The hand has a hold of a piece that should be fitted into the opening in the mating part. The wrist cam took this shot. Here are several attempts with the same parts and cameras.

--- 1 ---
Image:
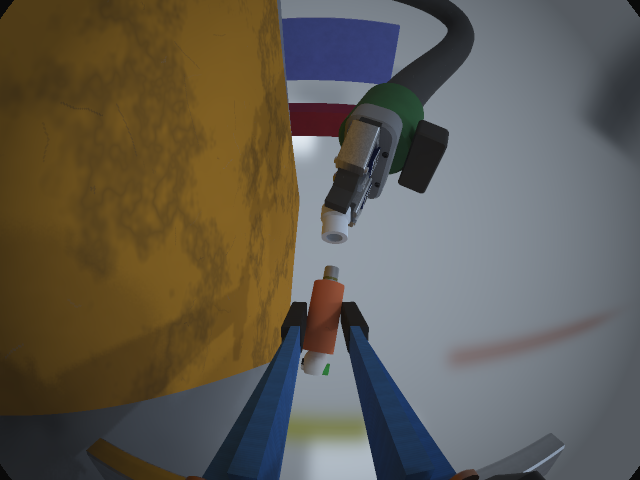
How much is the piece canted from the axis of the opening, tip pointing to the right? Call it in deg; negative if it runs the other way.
5.6
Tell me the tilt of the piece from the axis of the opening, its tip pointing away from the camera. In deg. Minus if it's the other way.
-1.9
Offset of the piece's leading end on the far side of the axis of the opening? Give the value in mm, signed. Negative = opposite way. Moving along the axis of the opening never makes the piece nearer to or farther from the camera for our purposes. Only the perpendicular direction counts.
6.6
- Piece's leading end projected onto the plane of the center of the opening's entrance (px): [333, 242]

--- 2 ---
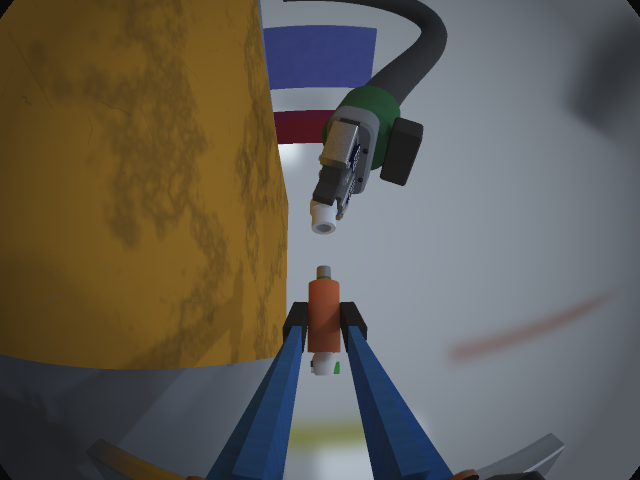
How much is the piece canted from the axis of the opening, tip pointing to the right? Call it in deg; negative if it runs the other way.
0.0
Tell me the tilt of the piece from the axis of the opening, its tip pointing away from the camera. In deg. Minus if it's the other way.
0.0
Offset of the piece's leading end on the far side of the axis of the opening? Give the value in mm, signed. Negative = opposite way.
0.0
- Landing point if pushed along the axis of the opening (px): [323, 228]

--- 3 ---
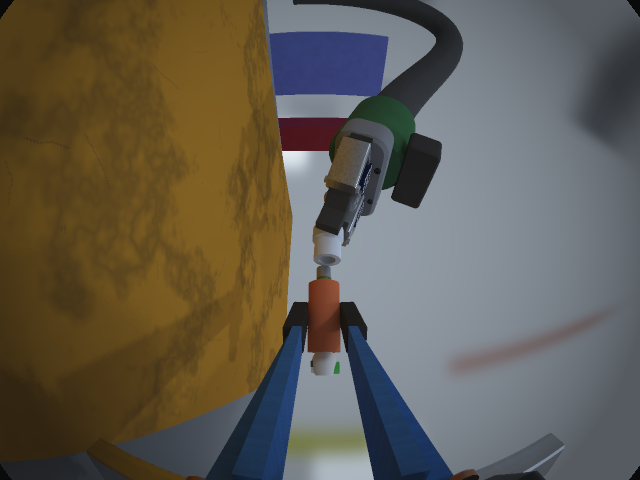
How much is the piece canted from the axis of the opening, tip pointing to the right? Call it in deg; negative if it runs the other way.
-2.5
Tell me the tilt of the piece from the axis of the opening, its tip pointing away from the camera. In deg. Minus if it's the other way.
-1.6
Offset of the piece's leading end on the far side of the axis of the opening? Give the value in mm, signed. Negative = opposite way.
7.1
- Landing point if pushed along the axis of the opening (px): [324, 265]
